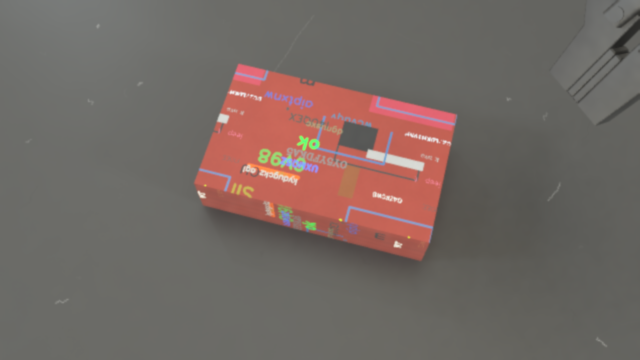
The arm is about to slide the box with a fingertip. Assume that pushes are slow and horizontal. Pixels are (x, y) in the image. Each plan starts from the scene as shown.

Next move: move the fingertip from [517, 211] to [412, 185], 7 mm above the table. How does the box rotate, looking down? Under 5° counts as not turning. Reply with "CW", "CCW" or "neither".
neither

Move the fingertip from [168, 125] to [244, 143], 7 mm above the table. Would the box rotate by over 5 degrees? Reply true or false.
false
